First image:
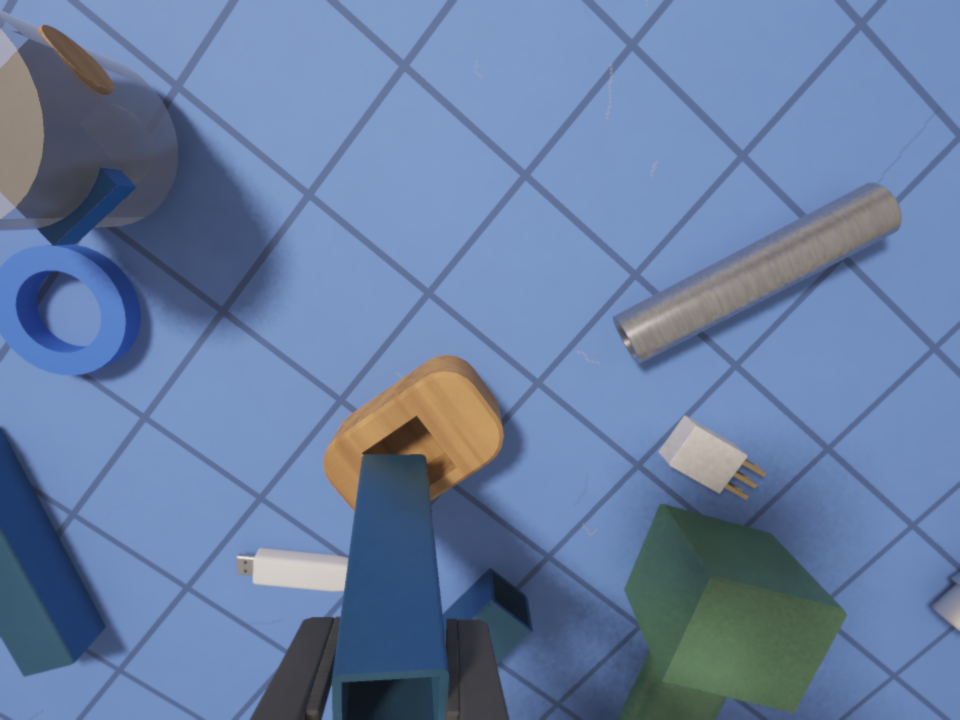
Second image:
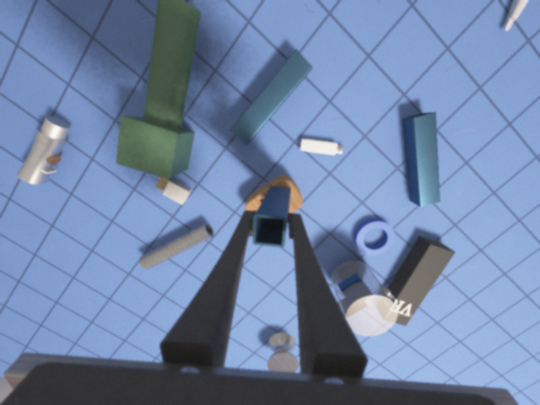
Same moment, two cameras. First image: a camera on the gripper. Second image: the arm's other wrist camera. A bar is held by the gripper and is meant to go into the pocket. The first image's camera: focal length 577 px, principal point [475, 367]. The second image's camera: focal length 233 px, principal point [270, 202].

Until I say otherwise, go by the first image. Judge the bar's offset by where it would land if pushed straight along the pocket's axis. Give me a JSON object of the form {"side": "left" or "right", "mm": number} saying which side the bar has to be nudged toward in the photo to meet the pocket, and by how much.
{"side": "right", "mm": 3}
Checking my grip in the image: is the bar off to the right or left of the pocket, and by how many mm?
Left, 3 mm
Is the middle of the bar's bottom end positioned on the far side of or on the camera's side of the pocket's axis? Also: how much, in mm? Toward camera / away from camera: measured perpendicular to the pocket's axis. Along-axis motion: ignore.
Far side, 8 mm
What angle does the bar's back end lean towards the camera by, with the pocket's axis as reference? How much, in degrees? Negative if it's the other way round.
-1
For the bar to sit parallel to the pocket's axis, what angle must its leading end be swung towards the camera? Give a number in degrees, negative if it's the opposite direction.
-1
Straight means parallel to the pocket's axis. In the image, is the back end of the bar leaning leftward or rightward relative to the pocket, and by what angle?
Rightward, 7°
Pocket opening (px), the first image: [409, 460]
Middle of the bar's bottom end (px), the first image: [393, 483]
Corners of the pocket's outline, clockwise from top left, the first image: [361, 453], [416, 415], [457, 467], [403, 503]
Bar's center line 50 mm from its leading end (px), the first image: [392, 586]
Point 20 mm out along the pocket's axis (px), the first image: [403, 489]
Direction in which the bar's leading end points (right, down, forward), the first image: [-0.13, -0.30, 0.95]
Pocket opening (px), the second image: [274, 202]
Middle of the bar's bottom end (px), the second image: [280, 196]
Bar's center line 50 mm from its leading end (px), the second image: [274, 213]
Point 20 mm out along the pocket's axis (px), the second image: [274, 210]
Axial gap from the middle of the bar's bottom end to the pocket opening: 2 mm
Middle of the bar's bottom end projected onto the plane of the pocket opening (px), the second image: [279, 196]
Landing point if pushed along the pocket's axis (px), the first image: [394, 480]
